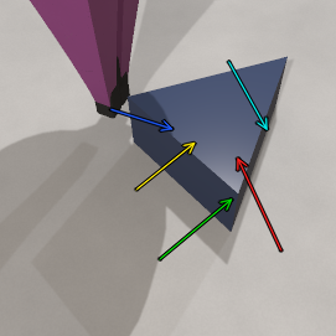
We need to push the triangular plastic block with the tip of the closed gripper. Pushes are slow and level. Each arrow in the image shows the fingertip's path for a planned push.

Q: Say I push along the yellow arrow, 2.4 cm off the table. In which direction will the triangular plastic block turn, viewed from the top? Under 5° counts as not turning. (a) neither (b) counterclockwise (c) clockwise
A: a

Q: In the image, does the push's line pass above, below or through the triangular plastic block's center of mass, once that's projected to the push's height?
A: Through it

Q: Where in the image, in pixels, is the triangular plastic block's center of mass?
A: (216, 134)

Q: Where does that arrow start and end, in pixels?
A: From (136, 189) to (194, 143)
